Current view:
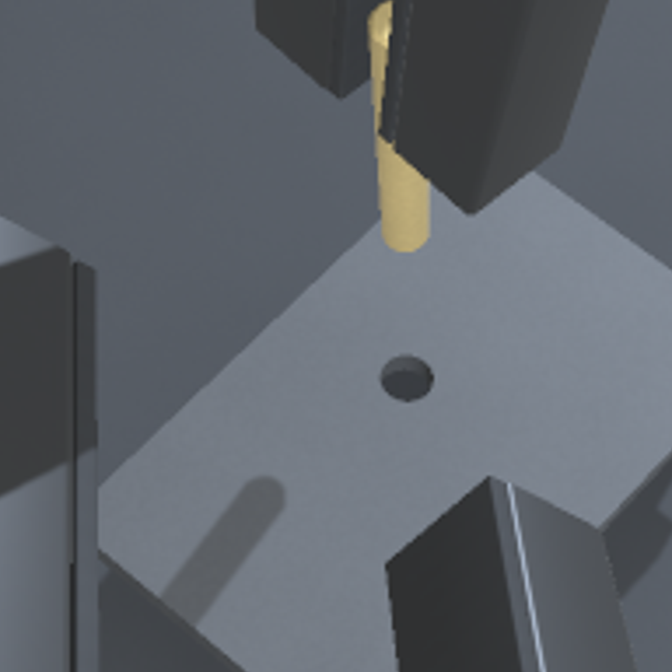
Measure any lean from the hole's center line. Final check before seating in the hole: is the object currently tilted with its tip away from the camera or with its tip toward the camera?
It is tilted with its tip 6° away from the camera.

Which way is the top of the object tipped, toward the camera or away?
toward

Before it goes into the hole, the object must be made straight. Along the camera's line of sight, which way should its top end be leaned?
Away from the camera

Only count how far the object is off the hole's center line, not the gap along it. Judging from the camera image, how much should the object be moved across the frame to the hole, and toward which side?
2 mm toward the right

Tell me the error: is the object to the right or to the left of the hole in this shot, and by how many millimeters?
To the left, 2 millimeters

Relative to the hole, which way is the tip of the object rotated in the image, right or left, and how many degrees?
Right, 5 degrees

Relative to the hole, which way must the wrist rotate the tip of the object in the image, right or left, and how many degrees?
Left, 5 degrees

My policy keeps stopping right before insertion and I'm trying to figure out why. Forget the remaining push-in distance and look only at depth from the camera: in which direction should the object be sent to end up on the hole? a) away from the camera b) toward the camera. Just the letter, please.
b

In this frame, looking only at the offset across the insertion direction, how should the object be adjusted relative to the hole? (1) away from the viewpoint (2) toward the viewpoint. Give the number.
2
